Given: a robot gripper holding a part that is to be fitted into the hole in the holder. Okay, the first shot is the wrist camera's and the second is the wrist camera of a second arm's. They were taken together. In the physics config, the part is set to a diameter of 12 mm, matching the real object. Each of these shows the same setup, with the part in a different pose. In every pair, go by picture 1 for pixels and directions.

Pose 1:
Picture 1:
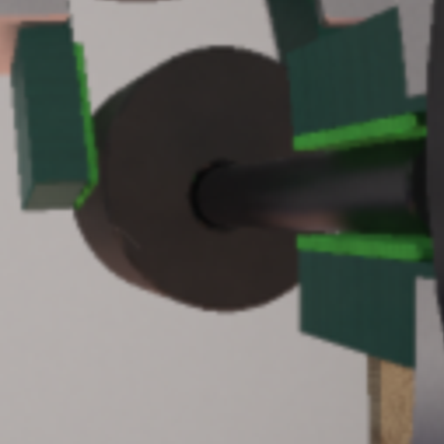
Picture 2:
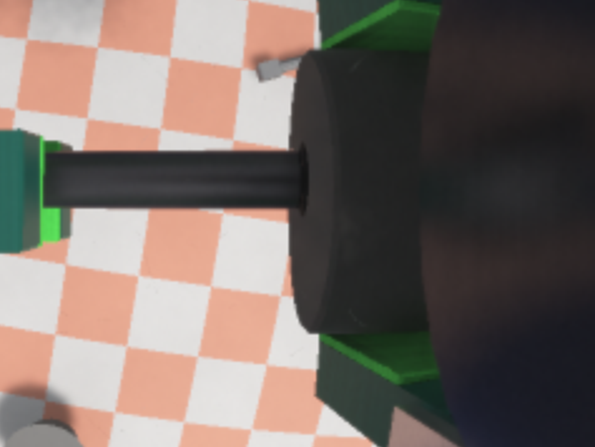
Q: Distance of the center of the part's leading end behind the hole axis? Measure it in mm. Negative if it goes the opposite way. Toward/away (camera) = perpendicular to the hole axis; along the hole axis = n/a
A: +0.2

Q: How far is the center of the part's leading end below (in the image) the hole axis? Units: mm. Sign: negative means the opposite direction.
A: 0.0

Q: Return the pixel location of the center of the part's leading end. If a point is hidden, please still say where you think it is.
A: (224, 196)

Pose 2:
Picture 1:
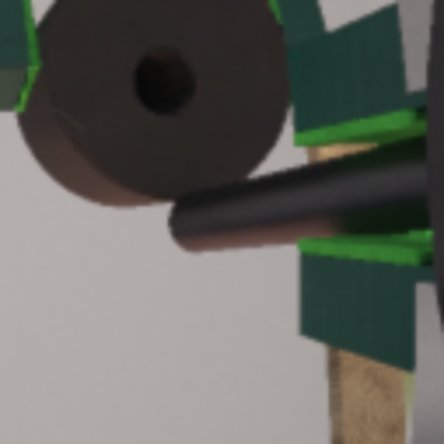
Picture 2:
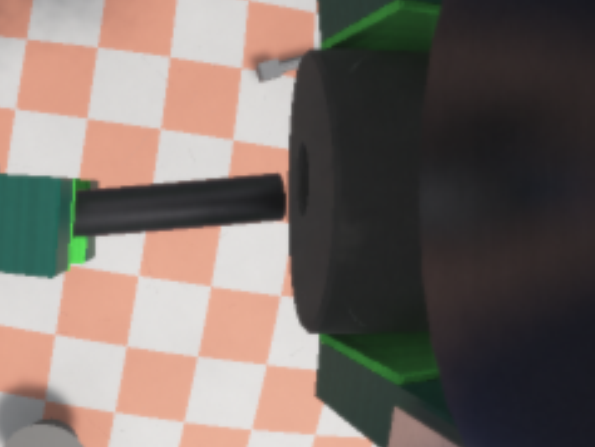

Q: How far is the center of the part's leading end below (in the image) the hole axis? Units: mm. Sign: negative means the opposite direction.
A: +28.3

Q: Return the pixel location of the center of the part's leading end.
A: (194, 222)

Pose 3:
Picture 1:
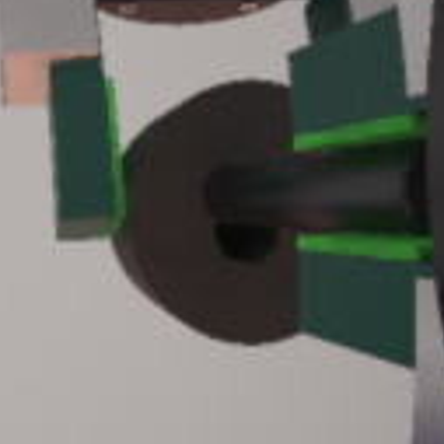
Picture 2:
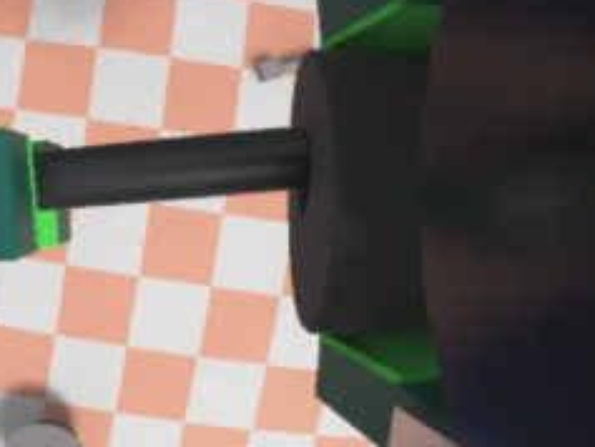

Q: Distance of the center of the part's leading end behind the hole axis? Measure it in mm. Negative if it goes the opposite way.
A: -4.6

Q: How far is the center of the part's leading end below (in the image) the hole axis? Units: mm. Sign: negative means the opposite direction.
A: -7.5

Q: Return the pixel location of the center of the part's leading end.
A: (228, 193)

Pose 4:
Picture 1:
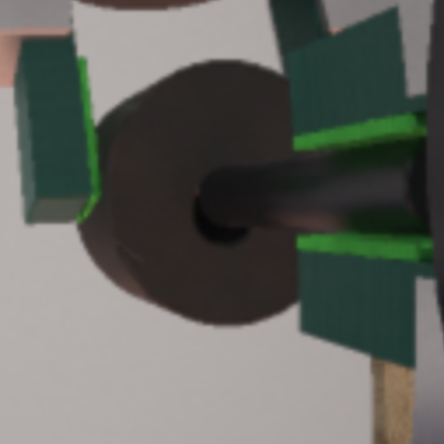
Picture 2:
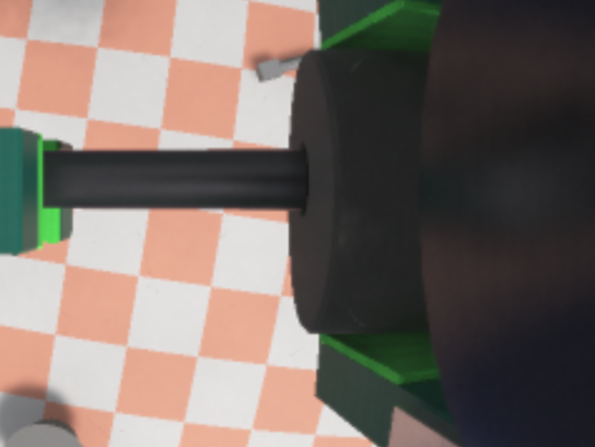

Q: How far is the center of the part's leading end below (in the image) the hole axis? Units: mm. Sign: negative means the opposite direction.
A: -3.0

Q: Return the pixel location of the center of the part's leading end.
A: (225, 196)

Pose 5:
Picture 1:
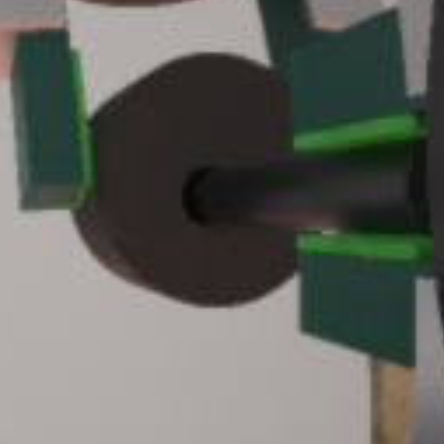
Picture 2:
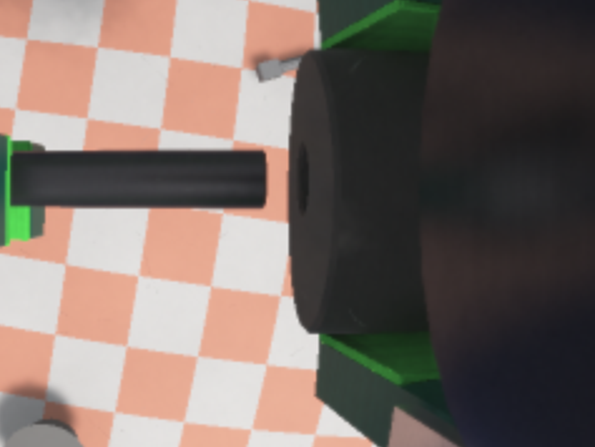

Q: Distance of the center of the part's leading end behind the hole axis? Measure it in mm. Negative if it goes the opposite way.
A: 0.0

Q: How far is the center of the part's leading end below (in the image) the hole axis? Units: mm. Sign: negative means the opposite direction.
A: 0.0

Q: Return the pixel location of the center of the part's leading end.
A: (225, 196)
